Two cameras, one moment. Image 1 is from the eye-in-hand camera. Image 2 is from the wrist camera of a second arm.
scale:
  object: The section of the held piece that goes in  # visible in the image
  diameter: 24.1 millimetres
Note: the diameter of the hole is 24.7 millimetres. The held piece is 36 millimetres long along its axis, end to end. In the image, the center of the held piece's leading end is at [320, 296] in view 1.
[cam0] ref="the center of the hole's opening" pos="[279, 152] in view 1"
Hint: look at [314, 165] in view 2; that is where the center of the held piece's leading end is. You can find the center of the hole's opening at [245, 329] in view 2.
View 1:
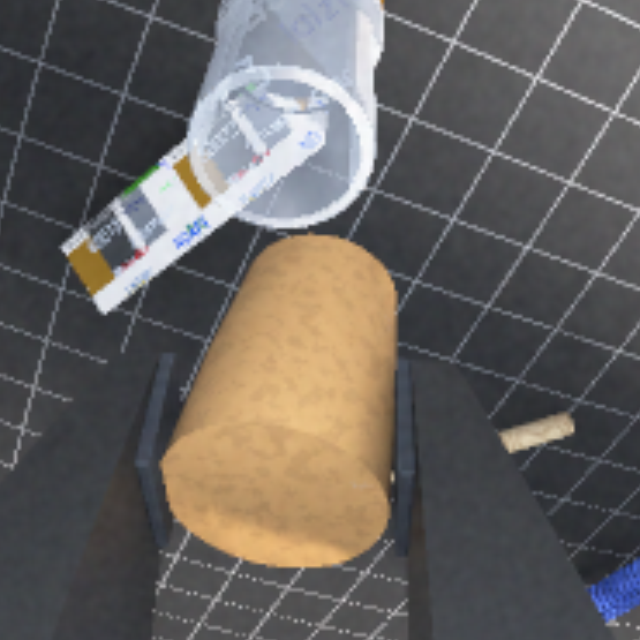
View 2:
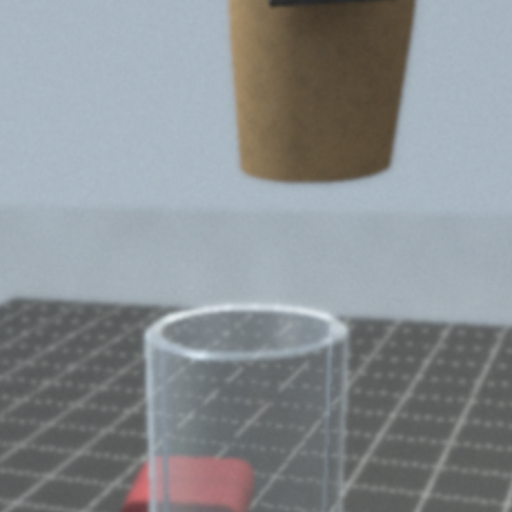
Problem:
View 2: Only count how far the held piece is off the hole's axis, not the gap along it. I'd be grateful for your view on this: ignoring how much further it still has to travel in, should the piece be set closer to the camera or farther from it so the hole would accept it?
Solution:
closer

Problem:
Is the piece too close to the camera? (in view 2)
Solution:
No.

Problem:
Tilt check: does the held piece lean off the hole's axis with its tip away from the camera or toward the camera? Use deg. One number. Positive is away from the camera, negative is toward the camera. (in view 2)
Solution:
6

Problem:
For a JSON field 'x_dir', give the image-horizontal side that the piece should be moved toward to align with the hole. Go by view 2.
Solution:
left

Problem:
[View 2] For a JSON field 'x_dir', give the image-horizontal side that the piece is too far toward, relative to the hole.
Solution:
right
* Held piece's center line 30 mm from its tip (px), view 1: [281, 459]
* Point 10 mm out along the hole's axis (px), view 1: [274, 187]
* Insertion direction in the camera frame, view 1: [0.00, -0.52, 0.85]
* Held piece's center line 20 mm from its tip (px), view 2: [320, 14]
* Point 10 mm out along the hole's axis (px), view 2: [246, 259]
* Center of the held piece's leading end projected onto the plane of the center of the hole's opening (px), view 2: [310, 314]
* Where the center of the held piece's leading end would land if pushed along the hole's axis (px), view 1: [326, 208]

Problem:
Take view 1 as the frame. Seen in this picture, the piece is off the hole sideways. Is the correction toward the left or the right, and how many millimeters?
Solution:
Toward the left, 8.2 mm
